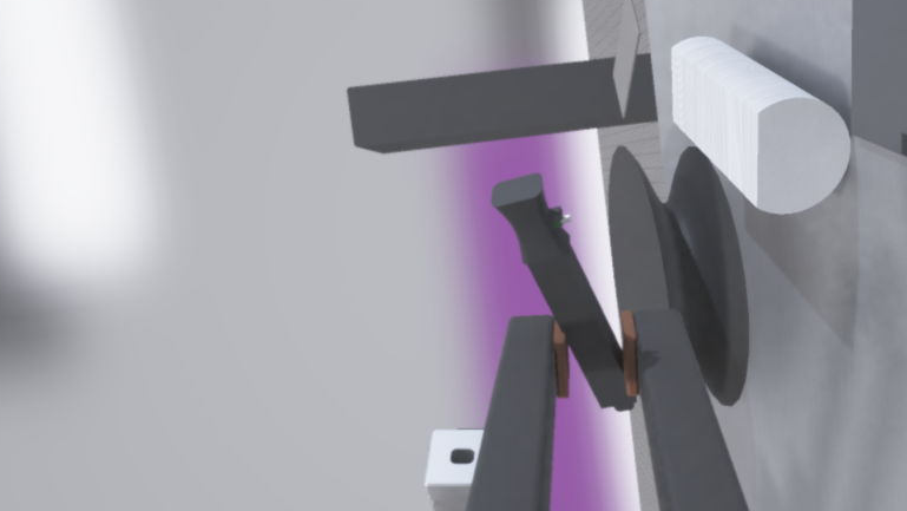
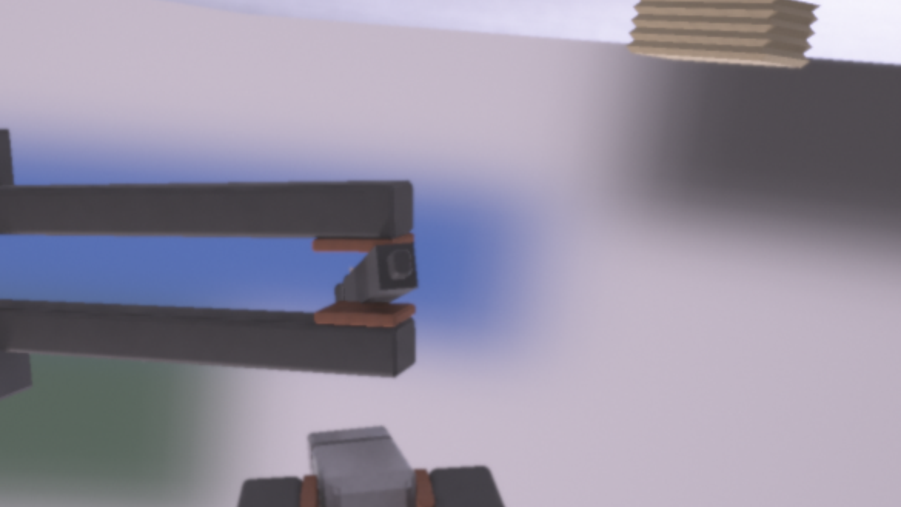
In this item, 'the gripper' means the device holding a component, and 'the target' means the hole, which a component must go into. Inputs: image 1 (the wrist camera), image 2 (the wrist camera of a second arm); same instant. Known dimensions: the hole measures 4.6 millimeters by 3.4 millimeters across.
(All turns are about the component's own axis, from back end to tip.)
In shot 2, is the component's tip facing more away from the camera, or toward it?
toward
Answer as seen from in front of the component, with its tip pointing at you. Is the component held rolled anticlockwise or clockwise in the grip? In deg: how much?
anticlockwise, 1.7°
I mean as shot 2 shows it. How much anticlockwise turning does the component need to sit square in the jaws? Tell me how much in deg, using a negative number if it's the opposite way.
-1.7
